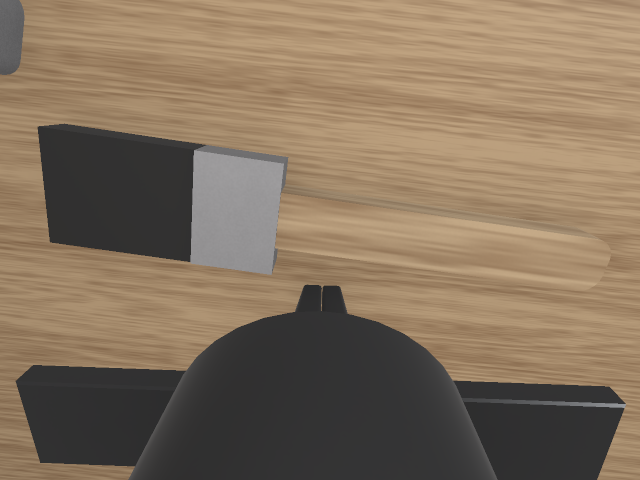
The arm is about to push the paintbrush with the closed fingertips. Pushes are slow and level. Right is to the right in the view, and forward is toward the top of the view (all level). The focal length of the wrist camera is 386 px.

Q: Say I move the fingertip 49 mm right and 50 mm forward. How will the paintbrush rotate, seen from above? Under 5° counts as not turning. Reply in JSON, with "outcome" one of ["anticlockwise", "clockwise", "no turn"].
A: {"outcome": "anticlockwise"}

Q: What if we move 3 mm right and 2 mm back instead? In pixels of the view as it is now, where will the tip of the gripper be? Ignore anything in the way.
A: [329, 302]

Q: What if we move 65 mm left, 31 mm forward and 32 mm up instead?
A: [59, 249]
